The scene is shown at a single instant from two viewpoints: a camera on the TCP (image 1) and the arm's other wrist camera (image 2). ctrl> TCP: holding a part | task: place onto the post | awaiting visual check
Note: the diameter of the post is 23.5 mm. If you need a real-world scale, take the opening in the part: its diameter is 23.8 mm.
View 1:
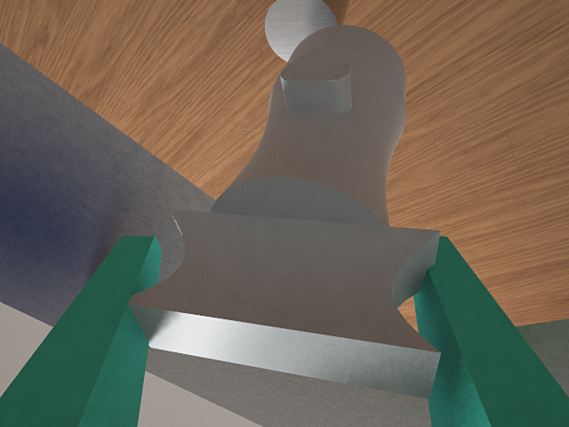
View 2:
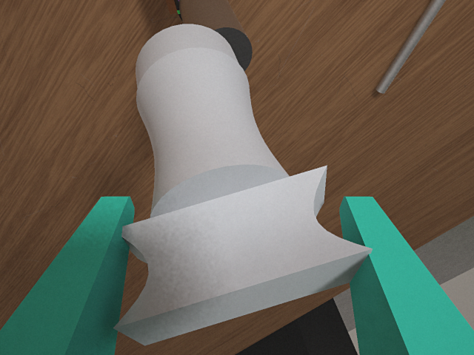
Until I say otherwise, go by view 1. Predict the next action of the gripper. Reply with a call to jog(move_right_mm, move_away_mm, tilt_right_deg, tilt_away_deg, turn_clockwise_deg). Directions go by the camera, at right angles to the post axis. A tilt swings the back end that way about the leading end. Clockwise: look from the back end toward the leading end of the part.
jog(-17.6, -1.4, 1, 3, 0)
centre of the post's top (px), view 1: x=301, y=31
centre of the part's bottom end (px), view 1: x=344, y=85
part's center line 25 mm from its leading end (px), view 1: x=329, y=137
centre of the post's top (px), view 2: x=224, y=56
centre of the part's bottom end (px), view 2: x=187, y=72
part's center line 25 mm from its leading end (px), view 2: x=200, y=119
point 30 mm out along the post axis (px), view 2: x=242, y=99
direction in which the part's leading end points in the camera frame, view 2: [-0.24, -0.76, 0.61]
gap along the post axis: 17.3 mm
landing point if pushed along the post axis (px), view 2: x=180, y=48
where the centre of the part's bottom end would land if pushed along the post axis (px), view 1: x=352, y=54

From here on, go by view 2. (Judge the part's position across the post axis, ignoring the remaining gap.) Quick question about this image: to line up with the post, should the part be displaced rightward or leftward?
It should be displaced rightward.
